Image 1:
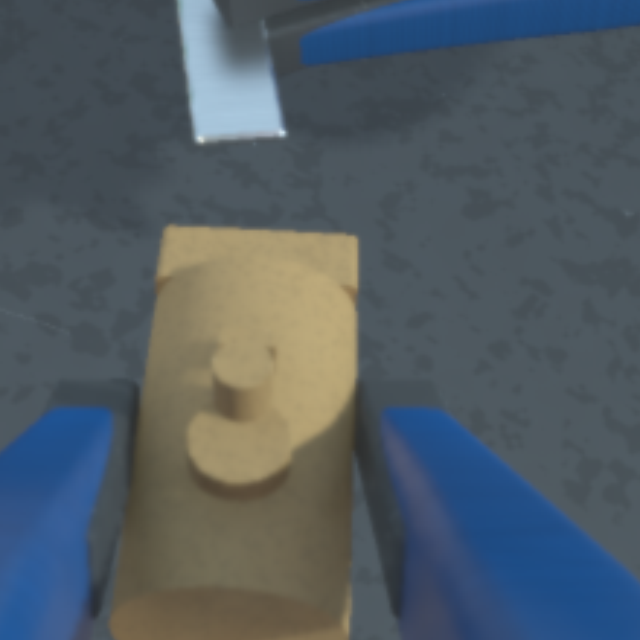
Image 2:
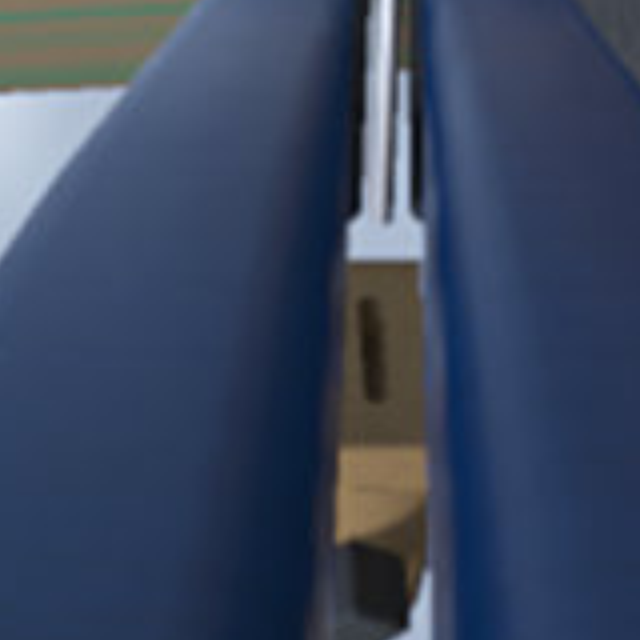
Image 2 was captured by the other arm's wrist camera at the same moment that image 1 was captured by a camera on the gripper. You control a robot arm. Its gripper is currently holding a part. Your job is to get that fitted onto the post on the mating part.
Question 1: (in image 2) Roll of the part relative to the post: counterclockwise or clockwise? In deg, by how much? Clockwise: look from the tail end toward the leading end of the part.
1° clockwise
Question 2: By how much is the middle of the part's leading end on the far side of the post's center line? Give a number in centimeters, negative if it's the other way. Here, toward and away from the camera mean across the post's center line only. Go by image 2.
+0.01
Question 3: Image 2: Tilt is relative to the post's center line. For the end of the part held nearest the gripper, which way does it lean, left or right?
left
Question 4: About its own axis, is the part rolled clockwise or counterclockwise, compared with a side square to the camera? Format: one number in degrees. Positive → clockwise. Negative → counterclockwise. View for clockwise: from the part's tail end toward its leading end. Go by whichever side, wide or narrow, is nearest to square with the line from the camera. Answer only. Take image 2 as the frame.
+11
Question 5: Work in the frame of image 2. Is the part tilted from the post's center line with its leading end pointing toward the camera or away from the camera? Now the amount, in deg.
10° toward
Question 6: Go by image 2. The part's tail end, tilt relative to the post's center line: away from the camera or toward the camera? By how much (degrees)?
10° away
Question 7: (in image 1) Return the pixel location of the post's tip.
(241, 141)
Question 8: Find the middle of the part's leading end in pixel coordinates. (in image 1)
(259, 265)
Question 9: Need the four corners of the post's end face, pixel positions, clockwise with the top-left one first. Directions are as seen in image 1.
(199, 142), (282, 135), (282, 141), (199, 147)
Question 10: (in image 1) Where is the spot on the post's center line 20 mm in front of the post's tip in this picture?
(259, 256)
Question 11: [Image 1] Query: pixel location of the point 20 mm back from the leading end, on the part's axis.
(248, 400)
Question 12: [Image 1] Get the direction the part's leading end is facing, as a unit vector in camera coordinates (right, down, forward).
[0.07, -0.83, 0.55]
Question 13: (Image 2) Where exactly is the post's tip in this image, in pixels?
(377, 183)
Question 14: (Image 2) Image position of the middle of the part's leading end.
(372, 348)
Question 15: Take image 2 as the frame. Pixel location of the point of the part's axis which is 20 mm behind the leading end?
(357, 450)
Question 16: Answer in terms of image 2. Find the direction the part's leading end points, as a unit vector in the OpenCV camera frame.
[0.09, -0.69, -0.72]
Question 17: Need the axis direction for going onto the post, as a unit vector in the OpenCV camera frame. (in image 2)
[0.03, -0.81, -0.59]
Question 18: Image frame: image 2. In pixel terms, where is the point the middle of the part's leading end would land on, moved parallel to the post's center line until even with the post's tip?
(378, 183)
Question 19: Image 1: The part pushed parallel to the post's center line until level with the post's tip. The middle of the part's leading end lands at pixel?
(240, 141)
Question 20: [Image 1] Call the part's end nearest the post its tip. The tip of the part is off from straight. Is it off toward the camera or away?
away
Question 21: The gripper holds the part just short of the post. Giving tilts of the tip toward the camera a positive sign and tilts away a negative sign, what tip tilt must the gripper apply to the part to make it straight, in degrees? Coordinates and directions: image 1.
+4°
